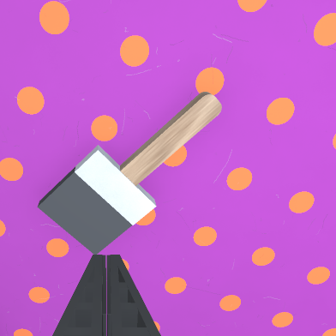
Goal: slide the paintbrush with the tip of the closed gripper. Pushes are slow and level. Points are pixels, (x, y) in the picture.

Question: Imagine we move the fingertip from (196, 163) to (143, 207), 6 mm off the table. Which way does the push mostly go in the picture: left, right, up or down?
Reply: left

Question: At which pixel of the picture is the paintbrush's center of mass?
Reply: (117, 184)

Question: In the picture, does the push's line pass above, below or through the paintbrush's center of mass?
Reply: Below it

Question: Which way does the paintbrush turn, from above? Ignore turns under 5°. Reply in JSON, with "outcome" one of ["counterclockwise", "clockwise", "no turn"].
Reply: {"outcome": "clockwise"}
